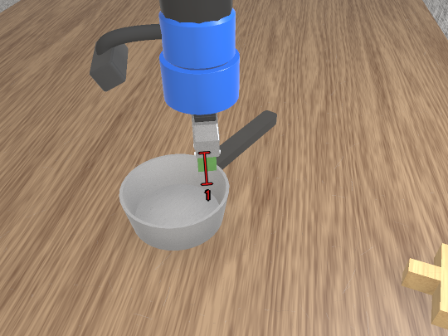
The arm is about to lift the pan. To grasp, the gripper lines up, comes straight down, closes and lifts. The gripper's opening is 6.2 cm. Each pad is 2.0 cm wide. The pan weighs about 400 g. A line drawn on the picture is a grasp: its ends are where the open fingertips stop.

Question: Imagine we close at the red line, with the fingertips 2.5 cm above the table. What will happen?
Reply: It swings in the fingers, since they grip too far from its center of mass.
